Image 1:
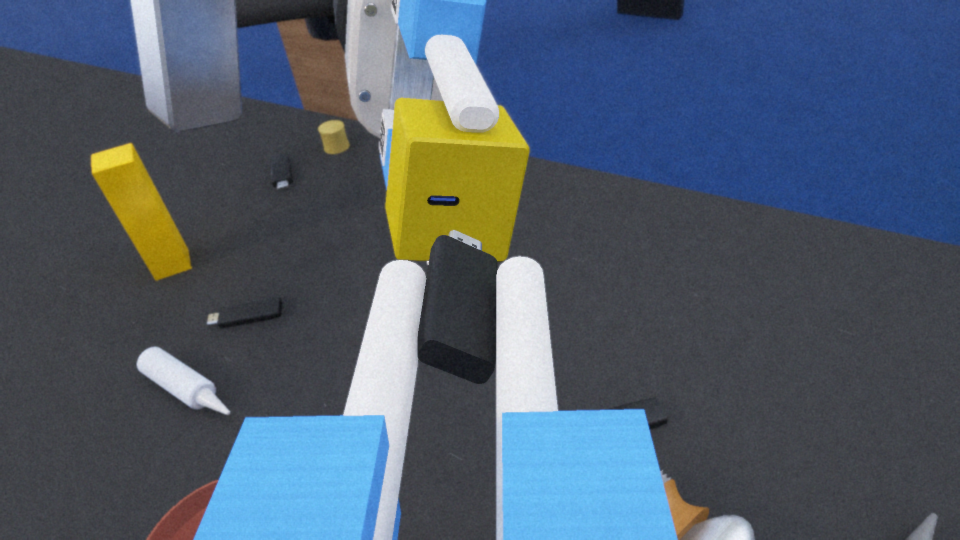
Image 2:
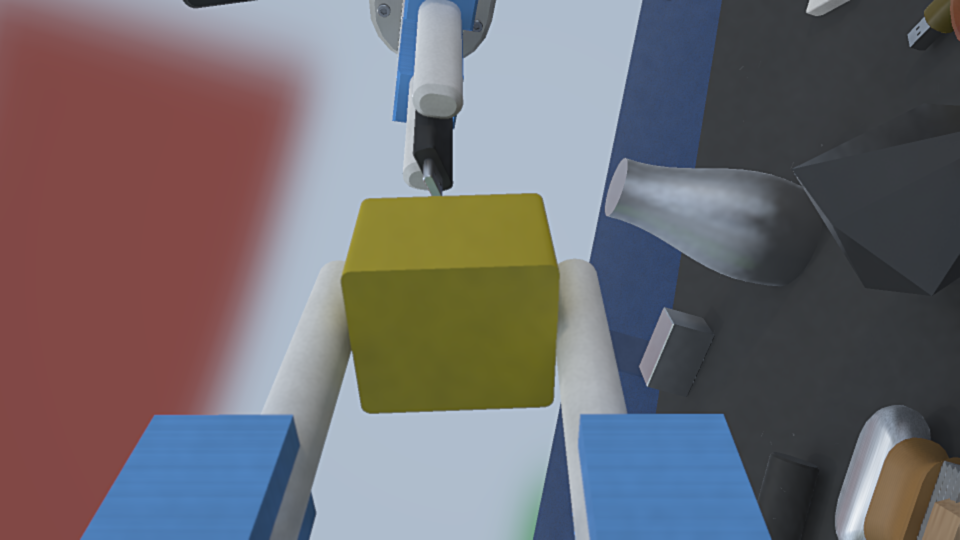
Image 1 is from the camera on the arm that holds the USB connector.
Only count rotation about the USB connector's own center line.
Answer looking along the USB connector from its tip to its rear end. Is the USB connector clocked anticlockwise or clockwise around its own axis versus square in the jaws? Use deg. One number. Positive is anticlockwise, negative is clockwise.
30
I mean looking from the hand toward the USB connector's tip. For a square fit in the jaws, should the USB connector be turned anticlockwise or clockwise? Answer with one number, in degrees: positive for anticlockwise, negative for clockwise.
30
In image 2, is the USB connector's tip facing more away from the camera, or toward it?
Toward
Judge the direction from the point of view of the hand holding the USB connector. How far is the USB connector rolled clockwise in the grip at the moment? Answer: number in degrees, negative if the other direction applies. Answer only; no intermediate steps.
30
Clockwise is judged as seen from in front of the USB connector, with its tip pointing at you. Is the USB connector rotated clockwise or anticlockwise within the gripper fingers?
Anticlockwise
